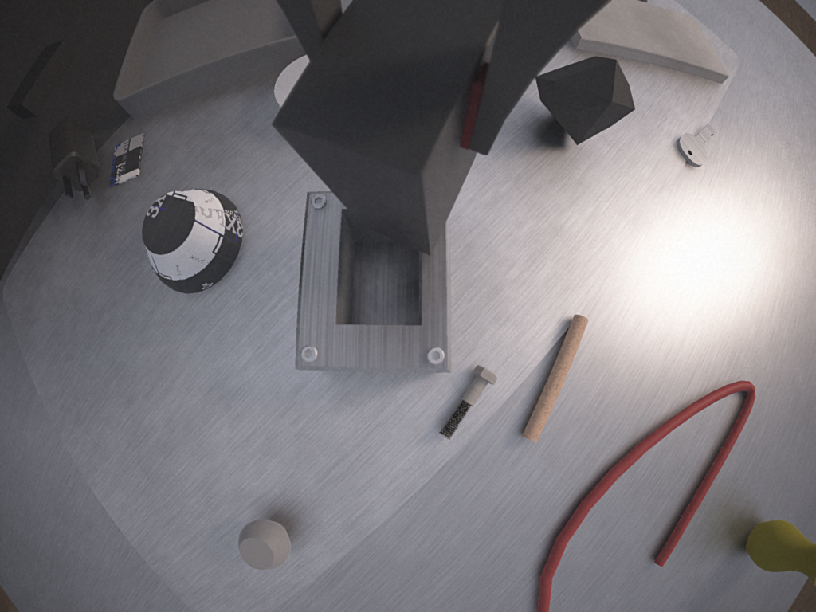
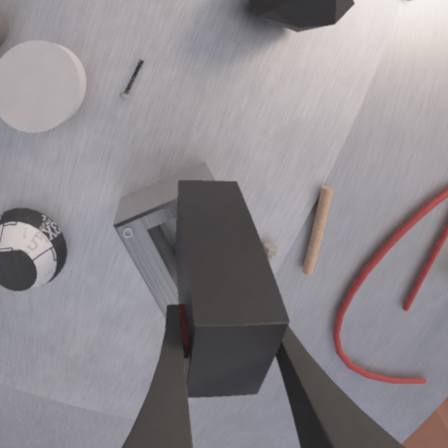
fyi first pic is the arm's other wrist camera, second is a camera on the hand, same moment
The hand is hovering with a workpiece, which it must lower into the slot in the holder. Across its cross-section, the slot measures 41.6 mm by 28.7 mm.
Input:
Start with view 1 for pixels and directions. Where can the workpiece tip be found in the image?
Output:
(420, 190)
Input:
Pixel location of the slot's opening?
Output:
(379, 264)
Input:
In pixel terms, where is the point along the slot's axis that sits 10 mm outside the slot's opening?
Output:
(377, 255)
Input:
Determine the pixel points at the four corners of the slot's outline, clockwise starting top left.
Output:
(341, 208), (421, 208), (421, 325), (335, 324)
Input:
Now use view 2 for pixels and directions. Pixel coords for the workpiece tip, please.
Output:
(204, 218)
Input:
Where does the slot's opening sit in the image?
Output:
(190, 253)
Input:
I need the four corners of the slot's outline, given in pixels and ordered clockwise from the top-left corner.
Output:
(146, 229), (202, 206), (231, 275), (180, 294)
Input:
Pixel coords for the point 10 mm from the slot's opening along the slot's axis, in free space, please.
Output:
(192, 264)
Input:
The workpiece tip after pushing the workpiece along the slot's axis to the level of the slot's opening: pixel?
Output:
(200, 206)
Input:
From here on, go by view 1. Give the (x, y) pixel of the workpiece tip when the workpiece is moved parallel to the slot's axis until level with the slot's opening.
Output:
(419, 207)
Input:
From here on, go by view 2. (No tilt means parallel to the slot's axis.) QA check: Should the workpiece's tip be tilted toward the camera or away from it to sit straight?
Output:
The tip should be tilted 10° away from the camera.
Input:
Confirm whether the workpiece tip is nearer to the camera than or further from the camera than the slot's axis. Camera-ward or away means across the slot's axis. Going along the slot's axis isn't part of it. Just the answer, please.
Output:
nearer
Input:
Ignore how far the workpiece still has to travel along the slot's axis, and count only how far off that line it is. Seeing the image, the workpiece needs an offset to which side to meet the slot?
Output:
The left
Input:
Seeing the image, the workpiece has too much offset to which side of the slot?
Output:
The right
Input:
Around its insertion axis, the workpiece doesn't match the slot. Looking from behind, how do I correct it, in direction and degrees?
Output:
Counter-clockwise by 24°
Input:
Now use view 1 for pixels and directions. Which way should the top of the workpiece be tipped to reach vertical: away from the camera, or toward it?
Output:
away
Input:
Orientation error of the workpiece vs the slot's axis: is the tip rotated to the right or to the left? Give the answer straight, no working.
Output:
right
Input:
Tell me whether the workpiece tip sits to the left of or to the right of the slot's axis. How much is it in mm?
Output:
14.8 mm right
